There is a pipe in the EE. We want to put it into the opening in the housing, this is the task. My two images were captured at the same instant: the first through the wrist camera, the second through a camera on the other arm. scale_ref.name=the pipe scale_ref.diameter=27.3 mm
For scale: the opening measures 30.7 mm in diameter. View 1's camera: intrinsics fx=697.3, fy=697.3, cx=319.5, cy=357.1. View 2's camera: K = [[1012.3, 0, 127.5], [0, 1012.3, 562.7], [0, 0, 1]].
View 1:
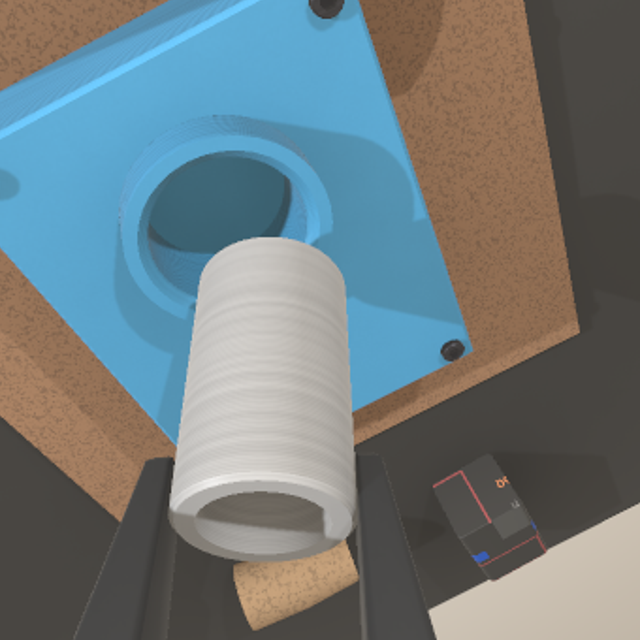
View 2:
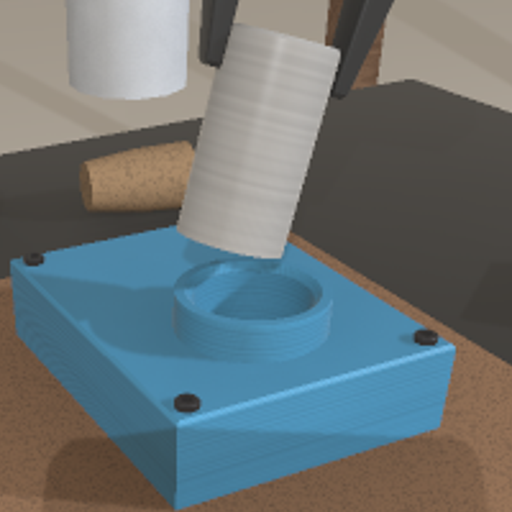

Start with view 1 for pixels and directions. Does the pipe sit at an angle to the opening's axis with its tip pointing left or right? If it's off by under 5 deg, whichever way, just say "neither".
Right
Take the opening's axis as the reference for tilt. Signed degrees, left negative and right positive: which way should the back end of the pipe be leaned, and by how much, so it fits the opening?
+17°
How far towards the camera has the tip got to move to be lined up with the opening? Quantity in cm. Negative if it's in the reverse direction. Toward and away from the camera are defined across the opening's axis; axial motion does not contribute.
0.83
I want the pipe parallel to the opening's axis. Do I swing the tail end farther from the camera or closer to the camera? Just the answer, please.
Closer
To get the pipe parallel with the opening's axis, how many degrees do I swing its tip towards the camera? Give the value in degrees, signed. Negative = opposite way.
-7
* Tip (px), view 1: [272, 293]
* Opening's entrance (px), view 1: [231, 238]
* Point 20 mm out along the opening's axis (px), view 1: [252, 296]
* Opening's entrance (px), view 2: [253, 289]
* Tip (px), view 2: [229, 242]
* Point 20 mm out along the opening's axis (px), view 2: [258, 210]
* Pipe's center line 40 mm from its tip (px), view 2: [275, 70]
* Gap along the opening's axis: 0.95 cm
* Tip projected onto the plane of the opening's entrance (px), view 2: [227, 278]
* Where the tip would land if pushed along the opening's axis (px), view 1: [262, 266]
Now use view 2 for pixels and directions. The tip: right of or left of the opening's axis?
Left
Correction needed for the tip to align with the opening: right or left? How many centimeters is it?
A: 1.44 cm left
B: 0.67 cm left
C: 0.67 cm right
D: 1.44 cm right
C
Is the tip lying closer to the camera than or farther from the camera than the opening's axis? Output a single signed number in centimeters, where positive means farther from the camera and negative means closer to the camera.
0.60
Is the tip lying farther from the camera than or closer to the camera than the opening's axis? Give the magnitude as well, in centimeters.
Farther, 0.60 cm
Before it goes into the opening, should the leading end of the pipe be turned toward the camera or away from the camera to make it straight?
away
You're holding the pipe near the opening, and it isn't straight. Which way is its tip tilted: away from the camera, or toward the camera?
toward
